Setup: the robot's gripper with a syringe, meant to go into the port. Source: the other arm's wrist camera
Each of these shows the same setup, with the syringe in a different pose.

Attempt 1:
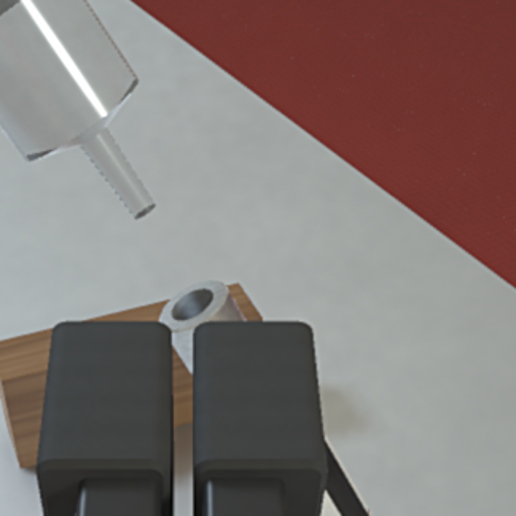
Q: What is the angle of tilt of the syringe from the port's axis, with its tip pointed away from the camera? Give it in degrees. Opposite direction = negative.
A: -10
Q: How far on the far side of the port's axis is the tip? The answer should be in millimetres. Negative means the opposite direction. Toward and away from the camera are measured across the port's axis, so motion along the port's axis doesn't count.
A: 1.2
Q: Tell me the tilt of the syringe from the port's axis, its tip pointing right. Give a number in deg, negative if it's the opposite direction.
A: 3
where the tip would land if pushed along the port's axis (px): (197, 297)
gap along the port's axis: 18.8 mm

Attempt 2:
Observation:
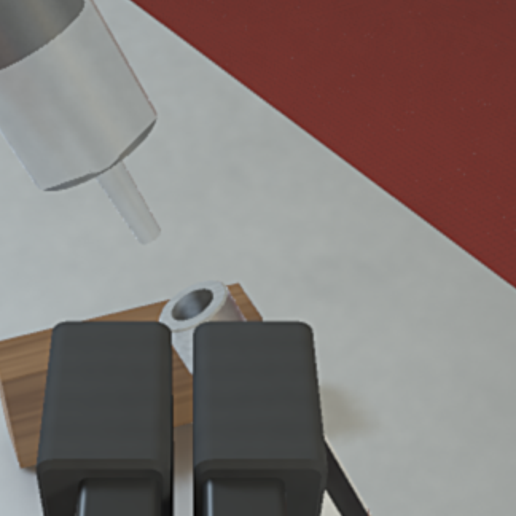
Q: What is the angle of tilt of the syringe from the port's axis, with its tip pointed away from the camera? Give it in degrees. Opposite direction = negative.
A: 0
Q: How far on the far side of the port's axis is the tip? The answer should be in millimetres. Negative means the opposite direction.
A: 0.0
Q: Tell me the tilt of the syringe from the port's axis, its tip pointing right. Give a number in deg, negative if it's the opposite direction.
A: 0
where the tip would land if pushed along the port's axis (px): (192, 304)
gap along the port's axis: 15.2 mm

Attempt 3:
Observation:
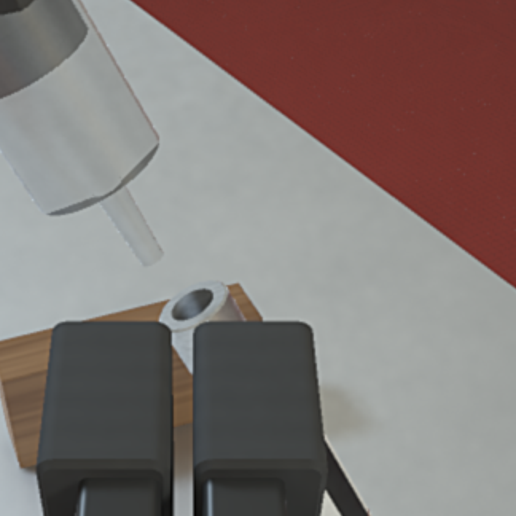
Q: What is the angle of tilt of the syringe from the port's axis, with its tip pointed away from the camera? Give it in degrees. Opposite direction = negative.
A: 0
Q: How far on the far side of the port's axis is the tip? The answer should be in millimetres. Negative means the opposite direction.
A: -0.9
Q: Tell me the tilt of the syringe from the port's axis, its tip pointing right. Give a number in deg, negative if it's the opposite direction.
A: 0
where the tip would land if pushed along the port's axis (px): (185, 311)
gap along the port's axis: 12.0 mm
